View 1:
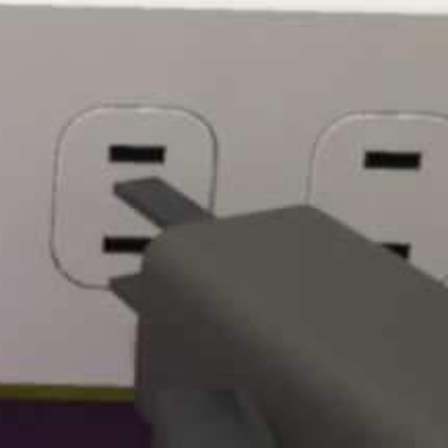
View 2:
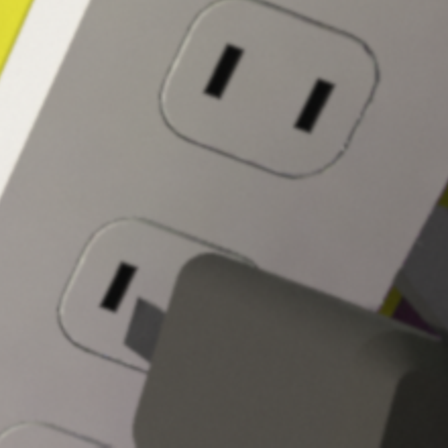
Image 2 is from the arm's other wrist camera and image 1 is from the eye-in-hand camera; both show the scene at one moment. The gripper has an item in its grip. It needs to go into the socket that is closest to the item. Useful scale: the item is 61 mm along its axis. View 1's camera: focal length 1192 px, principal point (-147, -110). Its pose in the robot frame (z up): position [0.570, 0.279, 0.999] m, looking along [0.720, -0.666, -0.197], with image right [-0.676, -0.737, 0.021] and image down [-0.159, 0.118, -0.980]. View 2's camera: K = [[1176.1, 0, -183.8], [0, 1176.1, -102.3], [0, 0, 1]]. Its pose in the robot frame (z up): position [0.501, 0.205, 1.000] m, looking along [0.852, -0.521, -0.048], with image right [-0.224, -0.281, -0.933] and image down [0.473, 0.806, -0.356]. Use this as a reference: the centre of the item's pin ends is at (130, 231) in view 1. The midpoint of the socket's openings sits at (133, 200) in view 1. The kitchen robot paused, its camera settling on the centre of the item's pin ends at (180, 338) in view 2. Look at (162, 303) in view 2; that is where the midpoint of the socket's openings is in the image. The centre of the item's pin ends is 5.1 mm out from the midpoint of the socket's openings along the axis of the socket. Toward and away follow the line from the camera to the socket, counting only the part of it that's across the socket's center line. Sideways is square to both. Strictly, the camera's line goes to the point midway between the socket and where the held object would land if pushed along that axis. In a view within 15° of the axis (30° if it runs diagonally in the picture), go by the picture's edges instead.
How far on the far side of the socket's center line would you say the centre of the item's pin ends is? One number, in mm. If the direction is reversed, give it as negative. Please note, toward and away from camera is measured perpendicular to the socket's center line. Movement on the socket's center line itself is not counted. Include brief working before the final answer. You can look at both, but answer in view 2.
View 2: leading end at (180, 338), socket at (162, 303)
View 1: leading end at (130, 231), socket at (133, 200)
Let g be the gap along the axis, d the offset away from view 2's camera, and s the offset to the right in view 2
s ≈ 0.2 mm
In view 2 it looks 4.6 mm out along the axis: 0.55 g + 0.83 d = 4.6
In view 1 it looks -2.0 mm across the axis (right is positive): -0.94 d + 0.34 s = -2.0
Solving: g = 5.0 mm, d = 2.2 mm
Answer: 2.2
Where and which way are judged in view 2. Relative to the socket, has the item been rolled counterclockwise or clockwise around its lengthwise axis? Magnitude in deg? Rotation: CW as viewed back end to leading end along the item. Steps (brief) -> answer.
Across its leading end, its midline runs from (172, 361) to (187, 314)
Matched to the socket, that would run from (172, 361) to (187, 314)
So it's rolled about 0°
Answer: 0°
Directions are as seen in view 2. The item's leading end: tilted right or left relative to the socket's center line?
left
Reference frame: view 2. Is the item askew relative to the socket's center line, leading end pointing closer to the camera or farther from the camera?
farther
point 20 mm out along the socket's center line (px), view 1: (172, 279)
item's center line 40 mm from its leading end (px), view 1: (363, 413)
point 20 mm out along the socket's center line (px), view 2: (206, 396)
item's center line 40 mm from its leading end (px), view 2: (337, 437)
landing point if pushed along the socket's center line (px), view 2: (169, 316)
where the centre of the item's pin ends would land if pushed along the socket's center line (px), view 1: (122, 212)
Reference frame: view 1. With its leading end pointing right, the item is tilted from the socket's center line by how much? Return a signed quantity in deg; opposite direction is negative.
-19
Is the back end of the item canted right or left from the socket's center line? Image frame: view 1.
right
